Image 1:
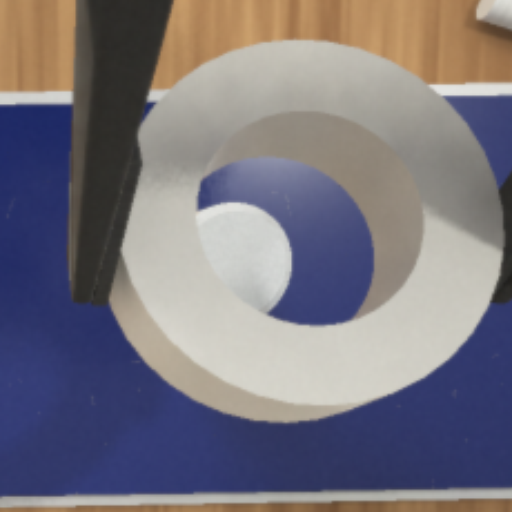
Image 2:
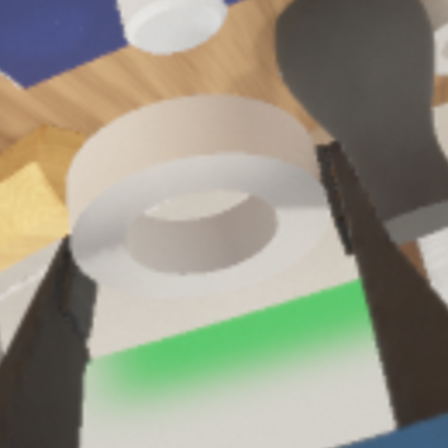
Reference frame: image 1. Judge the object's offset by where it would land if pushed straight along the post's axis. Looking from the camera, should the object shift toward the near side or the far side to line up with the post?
Far side
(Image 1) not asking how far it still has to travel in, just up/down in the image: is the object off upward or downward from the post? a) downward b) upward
b
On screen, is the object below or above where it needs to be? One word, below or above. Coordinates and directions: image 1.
above
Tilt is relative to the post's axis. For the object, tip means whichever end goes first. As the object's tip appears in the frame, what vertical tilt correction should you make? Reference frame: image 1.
Tip tilted up
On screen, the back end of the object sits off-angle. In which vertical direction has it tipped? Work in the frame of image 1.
Up
